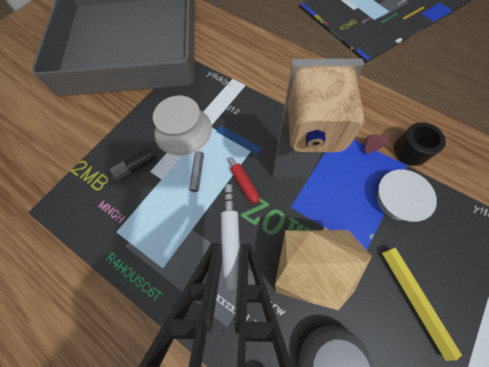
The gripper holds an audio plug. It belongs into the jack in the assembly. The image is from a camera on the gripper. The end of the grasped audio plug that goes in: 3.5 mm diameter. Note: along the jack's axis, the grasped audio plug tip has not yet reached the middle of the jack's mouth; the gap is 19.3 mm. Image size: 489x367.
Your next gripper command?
Swing the audio plug's tail end 4.6 deg left and 2.9 deg closer to the camera, pivoting on its tip. Shift the audio plug 42.3 mm right and 4.5 mm closer to the camera. Then guide it straight in.
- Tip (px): (228, 184)
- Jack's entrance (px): (315, 143)
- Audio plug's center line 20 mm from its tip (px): (229, 225)
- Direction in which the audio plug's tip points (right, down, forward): [-0.05, -0.94, 0.35]
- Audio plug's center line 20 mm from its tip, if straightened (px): (226, 225)
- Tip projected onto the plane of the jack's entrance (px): (230, 150)
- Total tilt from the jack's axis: 5.4 deg
